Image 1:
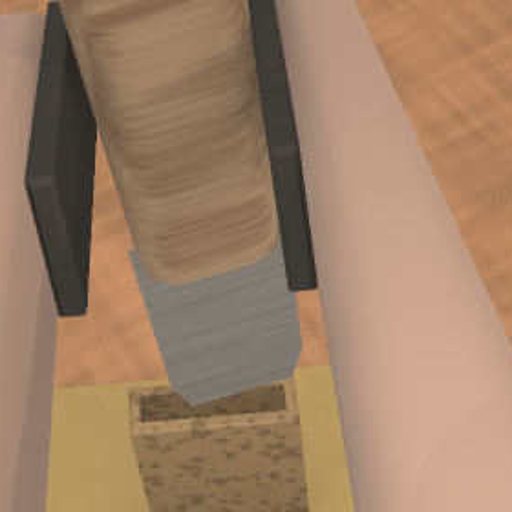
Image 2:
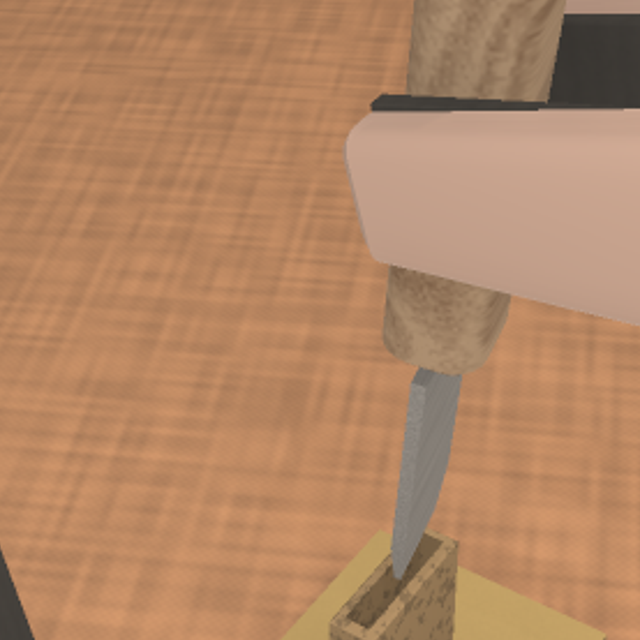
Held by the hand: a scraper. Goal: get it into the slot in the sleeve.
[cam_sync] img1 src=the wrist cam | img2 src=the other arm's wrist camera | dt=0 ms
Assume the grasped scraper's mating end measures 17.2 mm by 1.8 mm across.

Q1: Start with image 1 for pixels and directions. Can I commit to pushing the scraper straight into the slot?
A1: Not yet. Swing the scraper's upper end 2 degrees right and 6 degrees away from the camera, pivoting on its tip. Twist it 12 degrees clockwise, as seen from its upper end. Move the scraper 4.0 mm left and 0.8 mm away from the camera. Then push it straight in.
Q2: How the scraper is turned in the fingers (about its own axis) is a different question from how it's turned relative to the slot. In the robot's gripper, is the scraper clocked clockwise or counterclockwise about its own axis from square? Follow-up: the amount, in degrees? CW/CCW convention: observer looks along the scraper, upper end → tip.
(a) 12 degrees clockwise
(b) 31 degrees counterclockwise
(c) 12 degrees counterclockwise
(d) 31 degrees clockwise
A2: c
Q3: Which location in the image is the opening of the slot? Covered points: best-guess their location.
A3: (212, 403)
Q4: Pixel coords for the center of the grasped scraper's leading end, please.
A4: (240, 388)
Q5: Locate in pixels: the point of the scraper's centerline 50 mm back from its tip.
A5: (191, 171)
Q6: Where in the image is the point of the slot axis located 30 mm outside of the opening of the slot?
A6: (187, 268)
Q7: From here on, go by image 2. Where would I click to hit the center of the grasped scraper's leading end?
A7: (415, 542)
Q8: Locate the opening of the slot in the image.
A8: (395, 578)
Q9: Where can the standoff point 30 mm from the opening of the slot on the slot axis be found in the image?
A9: (397, 412)
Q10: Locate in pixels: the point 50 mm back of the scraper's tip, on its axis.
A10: (455, 253)
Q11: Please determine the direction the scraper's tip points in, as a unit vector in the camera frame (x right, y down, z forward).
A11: [-0.04, 0.64, 0.77]
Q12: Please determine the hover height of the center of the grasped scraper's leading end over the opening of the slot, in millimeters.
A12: 3.9 mm
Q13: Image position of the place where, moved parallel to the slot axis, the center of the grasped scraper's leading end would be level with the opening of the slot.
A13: (414, 562)
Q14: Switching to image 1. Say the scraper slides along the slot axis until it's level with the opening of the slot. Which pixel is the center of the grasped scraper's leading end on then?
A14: (243, 404)
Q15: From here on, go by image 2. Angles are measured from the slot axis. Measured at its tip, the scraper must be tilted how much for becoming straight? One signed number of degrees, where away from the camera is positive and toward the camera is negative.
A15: -4°
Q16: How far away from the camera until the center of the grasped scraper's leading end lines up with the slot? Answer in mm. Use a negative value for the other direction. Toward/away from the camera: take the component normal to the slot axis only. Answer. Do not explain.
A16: -3.2
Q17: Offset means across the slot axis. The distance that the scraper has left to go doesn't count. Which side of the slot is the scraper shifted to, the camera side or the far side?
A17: The far side, 3.2 mm.
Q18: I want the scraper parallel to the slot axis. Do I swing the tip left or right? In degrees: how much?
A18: Right, 4 degrees
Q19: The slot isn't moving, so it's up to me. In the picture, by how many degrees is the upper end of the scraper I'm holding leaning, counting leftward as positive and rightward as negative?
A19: -4°
